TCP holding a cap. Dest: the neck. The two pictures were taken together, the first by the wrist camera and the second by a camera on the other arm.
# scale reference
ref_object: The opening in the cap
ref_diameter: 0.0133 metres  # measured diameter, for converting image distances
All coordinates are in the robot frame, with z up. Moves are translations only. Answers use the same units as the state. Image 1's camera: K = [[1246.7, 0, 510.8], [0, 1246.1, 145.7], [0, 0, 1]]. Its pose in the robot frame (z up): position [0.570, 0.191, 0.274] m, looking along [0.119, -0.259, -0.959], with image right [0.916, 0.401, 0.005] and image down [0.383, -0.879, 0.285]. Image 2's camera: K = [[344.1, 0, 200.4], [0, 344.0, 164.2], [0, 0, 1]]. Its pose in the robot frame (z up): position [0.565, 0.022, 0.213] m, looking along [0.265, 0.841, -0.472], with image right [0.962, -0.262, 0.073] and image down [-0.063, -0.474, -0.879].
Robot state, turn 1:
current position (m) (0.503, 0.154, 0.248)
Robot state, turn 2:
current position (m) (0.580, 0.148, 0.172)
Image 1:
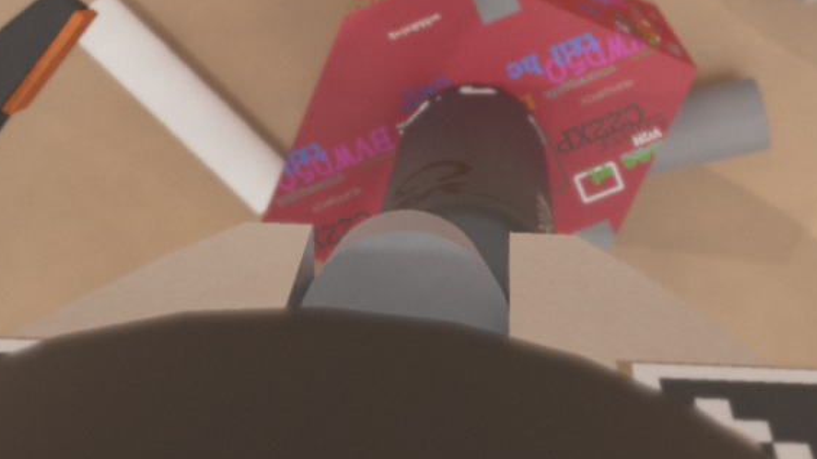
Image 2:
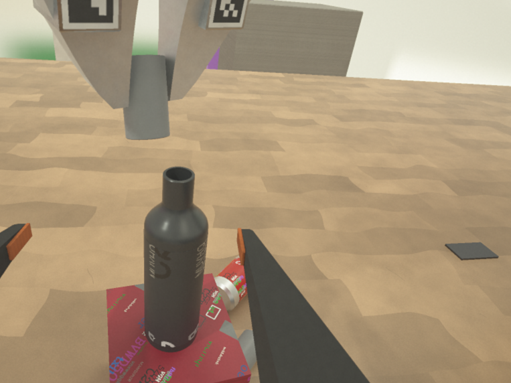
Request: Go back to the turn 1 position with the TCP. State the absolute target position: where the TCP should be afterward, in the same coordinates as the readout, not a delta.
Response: (0.503, 0.154, 0.248)
